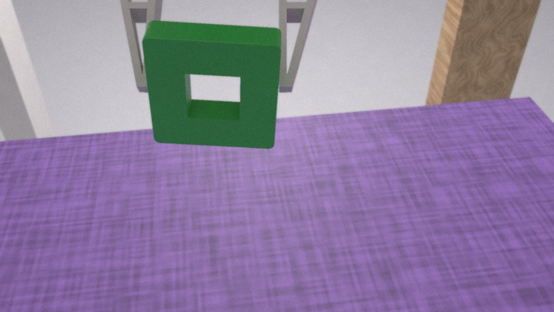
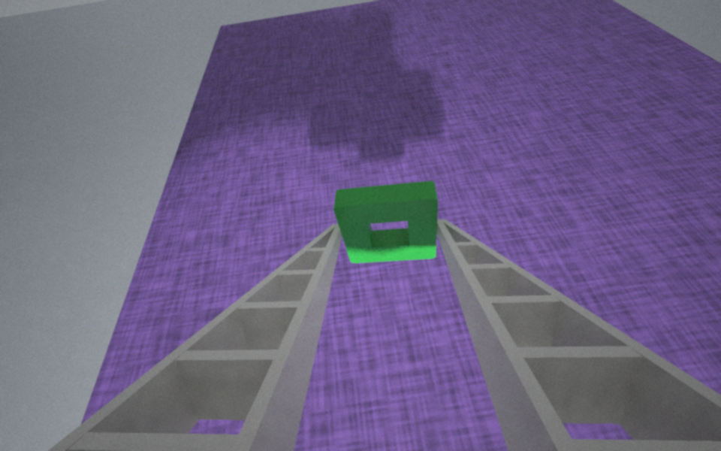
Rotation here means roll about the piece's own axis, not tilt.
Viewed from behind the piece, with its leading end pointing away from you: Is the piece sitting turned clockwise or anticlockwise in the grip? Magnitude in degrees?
Anticlockwise, 4°
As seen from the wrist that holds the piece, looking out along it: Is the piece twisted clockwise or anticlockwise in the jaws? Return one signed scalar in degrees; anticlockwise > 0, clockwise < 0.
4
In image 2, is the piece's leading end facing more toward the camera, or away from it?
Away
